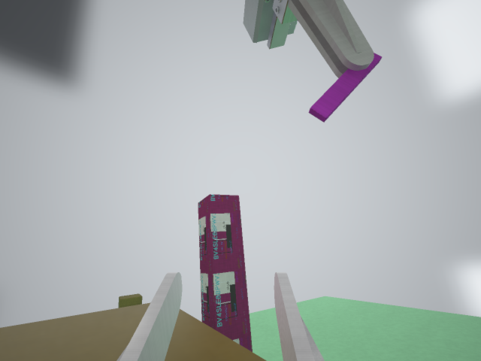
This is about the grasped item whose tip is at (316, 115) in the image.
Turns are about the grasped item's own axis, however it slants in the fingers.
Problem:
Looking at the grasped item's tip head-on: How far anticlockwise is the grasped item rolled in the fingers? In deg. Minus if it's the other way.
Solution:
8.4
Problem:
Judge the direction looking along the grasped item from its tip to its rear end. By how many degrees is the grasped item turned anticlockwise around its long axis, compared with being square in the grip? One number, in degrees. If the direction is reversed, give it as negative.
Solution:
8.4
